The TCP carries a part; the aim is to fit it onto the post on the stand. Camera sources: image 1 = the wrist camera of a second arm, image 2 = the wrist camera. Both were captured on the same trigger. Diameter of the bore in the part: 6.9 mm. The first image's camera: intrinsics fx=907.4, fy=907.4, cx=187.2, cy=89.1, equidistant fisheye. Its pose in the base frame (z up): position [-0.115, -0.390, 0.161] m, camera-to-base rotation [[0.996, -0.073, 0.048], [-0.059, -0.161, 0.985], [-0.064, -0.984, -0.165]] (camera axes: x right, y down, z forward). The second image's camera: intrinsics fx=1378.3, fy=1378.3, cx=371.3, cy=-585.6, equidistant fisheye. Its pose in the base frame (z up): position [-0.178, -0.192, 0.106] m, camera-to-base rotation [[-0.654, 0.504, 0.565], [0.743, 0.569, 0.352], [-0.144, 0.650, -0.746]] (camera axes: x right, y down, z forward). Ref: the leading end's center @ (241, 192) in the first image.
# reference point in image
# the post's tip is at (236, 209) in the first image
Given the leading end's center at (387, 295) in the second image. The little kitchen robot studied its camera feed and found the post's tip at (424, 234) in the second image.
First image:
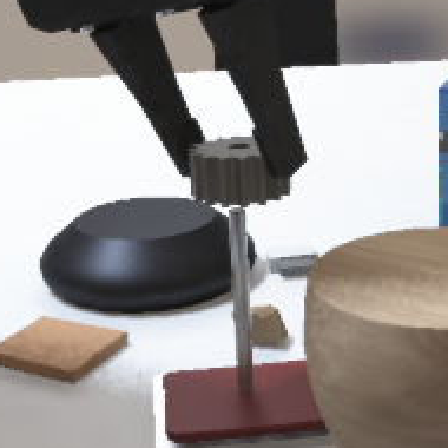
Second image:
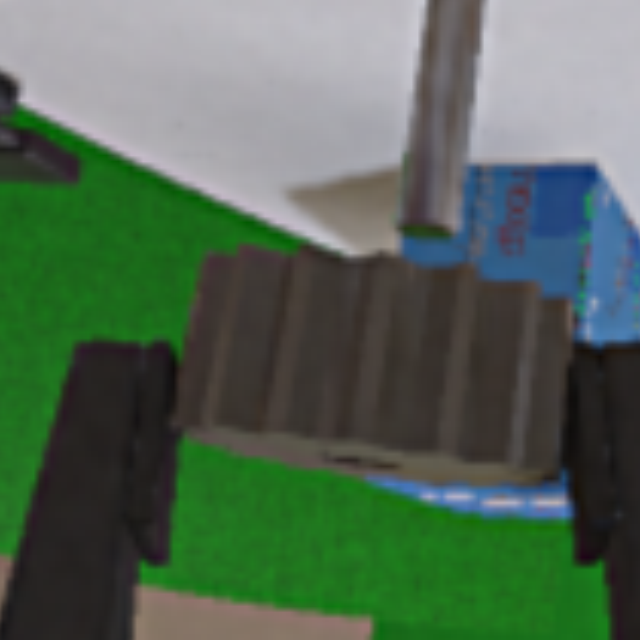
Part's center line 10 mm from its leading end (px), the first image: (239, 162)
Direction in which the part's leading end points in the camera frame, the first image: [0.06, 0.98, 0.16]
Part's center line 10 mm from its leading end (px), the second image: (370, 405)
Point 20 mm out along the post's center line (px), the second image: (392, 452)
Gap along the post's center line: 6.0 mm
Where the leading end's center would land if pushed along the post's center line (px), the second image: (397, 231)
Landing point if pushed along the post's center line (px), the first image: (242, 210)

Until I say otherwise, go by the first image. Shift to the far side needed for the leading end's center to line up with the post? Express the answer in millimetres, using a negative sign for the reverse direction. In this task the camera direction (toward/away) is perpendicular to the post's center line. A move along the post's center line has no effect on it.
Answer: 1.5

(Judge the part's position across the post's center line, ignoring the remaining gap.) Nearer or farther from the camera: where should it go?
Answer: farther
